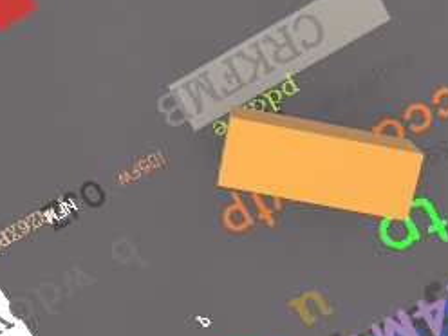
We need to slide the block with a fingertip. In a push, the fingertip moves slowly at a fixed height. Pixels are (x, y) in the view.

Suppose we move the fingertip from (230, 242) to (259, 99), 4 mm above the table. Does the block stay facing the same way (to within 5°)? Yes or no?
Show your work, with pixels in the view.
In the view, it goes mostly up.
The center of mass is at (316, 161). Projected to the push's height, it's at (314, 156).
The push's line passes left of the center of mass.
Pushing up, left of the center of mass, turns it clockwise.
Answer: No
